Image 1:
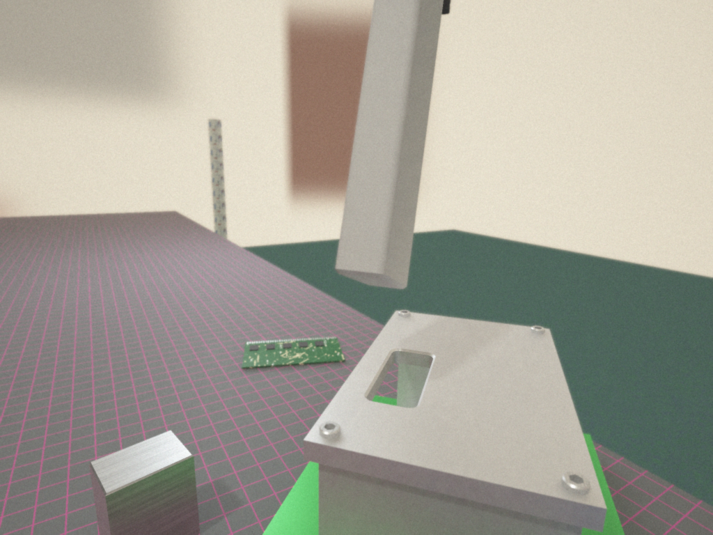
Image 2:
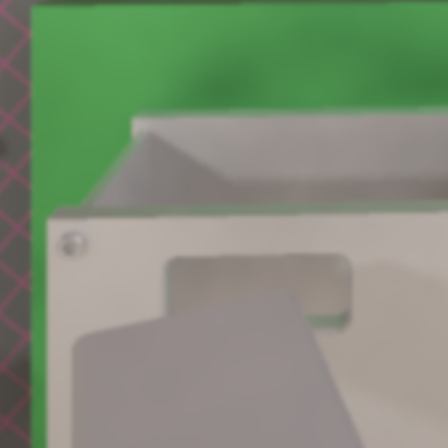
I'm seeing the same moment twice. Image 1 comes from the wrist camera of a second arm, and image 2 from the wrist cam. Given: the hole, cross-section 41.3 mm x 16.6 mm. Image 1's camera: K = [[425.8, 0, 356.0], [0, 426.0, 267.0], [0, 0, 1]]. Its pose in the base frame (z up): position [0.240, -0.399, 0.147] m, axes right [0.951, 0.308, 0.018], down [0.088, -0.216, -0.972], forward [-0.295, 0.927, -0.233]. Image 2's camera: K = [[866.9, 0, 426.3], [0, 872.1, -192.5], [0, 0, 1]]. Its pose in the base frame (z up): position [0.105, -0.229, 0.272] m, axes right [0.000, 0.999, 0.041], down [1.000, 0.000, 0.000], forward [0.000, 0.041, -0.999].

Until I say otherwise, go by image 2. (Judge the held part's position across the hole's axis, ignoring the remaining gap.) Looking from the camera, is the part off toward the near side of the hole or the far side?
Near side
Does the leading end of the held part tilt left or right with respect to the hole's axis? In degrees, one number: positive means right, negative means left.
-19
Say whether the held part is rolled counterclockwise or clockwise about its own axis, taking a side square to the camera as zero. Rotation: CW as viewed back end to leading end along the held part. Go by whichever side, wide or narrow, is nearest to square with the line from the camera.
clockwise
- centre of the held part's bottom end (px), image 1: (374, 282)
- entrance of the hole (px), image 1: (403, 373)
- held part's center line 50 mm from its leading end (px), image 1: (393, 138)
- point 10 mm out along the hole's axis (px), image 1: (404, 348)
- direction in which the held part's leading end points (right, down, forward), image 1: [-0.14, 0.99, -0.10]
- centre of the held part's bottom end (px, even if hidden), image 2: (188, 349)
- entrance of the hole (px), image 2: (257, 295)
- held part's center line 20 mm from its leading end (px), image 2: (204, 421)
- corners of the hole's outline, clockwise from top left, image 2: (164, 260), (348, 256), (348, 330), (164, 334)
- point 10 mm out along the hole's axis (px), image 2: (249, 321)
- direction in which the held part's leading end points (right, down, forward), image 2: [-0.38, -0.02, 0.92]
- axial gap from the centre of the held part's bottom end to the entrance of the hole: 35 mm
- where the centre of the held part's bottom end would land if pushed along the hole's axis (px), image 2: (225, 252)
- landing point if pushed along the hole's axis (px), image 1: (371, 378)
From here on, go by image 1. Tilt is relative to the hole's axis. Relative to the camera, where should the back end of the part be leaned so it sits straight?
Toward the camera
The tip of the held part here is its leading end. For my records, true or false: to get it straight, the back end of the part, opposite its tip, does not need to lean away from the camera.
True
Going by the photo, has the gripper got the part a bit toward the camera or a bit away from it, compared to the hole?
A bit toward the camera, 5 mm.
